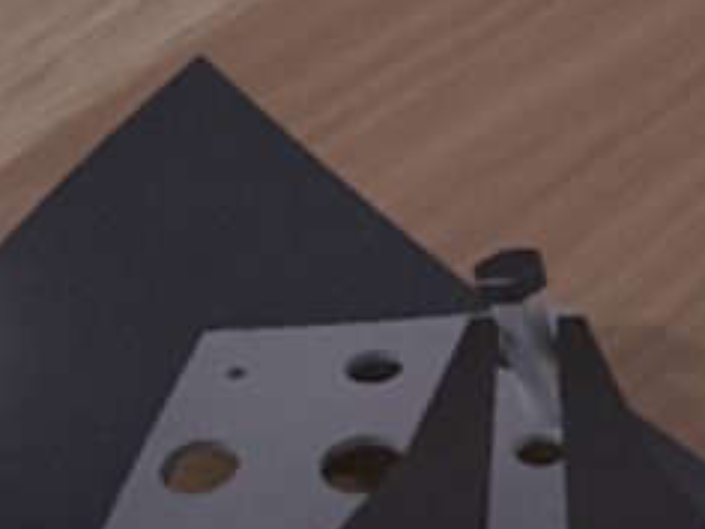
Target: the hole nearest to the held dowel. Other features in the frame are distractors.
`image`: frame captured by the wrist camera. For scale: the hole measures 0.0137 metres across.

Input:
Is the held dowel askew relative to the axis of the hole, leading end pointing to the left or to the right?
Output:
Right
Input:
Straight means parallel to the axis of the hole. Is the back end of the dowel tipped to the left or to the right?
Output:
left
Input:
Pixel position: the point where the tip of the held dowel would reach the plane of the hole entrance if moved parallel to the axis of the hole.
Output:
(554, 454)
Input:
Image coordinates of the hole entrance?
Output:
(541, 446)
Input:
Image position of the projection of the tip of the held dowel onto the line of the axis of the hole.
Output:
(539, 416)
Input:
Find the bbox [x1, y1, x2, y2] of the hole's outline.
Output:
[514, 430, 568, 464]
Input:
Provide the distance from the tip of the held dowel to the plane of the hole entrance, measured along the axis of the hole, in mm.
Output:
10.2 mm
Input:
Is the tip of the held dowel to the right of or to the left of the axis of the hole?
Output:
Right
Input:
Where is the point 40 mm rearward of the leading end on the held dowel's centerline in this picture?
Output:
(512, 283)
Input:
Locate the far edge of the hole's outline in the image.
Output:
(540, 430)
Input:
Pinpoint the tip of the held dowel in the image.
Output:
(553, 423)
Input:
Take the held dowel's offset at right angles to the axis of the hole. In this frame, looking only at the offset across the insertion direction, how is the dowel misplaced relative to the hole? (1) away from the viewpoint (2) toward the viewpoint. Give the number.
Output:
2
